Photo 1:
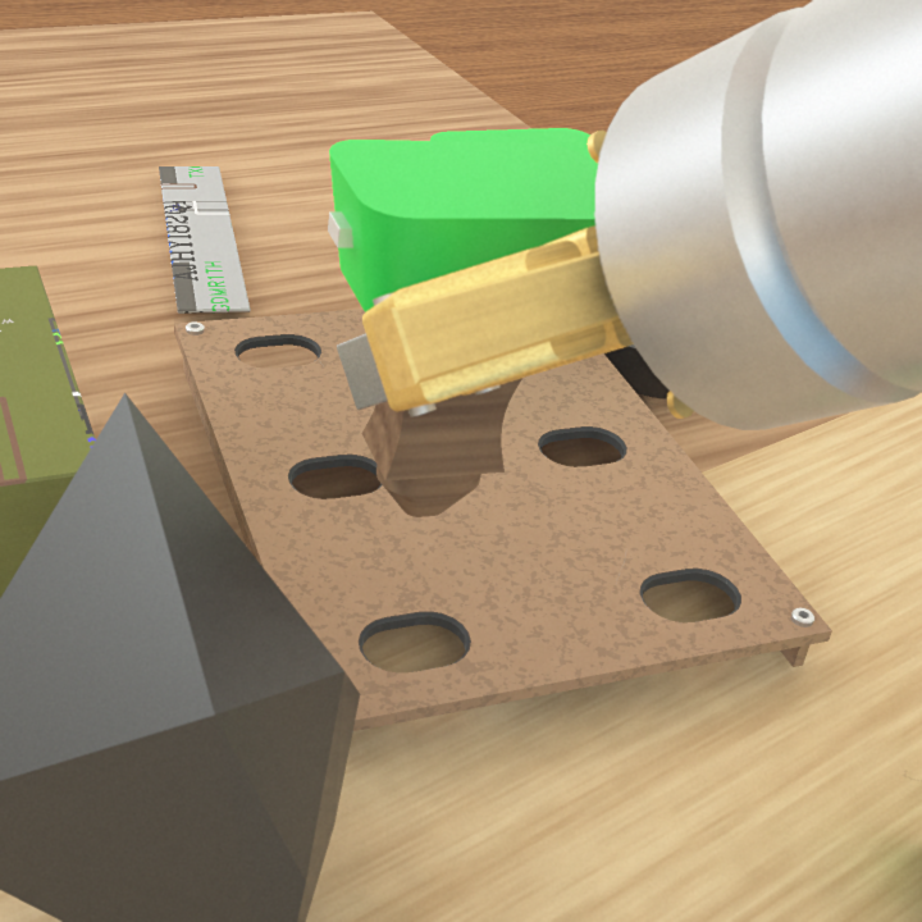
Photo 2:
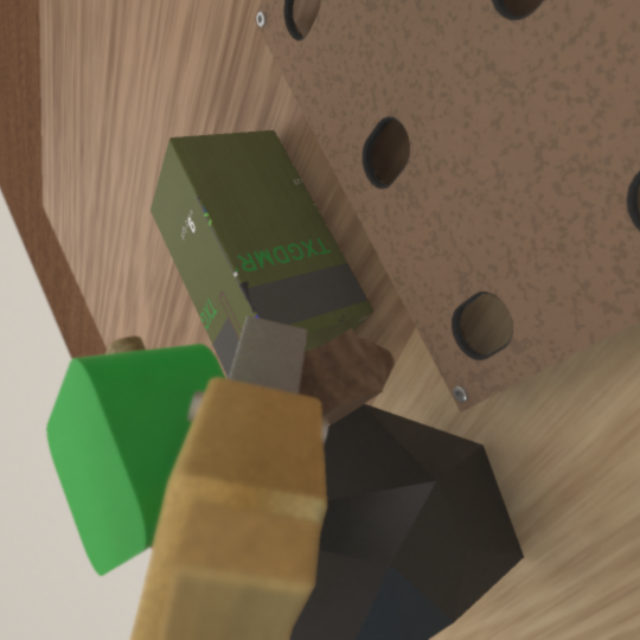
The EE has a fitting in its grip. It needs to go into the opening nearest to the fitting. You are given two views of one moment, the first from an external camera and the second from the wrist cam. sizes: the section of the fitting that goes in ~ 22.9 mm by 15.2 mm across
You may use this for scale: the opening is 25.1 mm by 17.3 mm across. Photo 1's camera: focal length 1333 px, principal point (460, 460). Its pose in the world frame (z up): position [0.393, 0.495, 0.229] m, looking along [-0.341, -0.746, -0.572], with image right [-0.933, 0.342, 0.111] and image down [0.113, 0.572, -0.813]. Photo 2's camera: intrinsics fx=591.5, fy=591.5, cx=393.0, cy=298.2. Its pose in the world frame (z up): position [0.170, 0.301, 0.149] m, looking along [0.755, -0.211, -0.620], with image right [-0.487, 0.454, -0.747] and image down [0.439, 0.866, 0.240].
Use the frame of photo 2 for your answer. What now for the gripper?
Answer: Swing the fitting's tail end 3.1° further from the camera, pivoting on its tip. Move the fitting 1.3 mm toward the bottom of the picture and 1.6 mm nearer to the camera. Then push it straight in.
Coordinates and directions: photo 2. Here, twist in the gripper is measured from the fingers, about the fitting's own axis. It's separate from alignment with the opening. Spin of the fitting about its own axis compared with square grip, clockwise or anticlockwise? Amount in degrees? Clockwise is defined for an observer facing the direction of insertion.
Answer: Clockwise, 22.5°
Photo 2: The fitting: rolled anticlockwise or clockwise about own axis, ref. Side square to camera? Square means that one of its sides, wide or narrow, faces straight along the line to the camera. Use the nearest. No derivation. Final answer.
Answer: Anticlockwise
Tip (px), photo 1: (422, 508)
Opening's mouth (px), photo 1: (415, 641)
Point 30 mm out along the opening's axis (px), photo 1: (427, 541)
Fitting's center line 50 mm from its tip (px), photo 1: (459, 306)
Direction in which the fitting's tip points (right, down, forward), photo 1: [-0.16, 0.82, 0.55]
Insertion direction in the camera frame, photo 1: [-0.11, 0.81, 0.57]
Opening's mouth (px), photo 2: (480, 326)
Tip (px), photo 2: (383, 361)
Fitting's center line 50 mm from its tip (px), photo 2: (218, 427)
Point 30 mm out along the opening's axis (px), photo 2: (411, 355)
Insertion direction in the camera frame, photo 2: [0.75, -0.24, 0.62]
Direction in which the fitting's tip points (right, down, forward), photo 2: [0.72, -0.22, 0.66]
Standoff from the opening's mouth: 38.5 mm
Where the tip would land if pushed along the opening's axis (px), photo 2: (475, 324)
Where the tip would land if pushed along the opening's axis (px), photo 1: (407, 637)
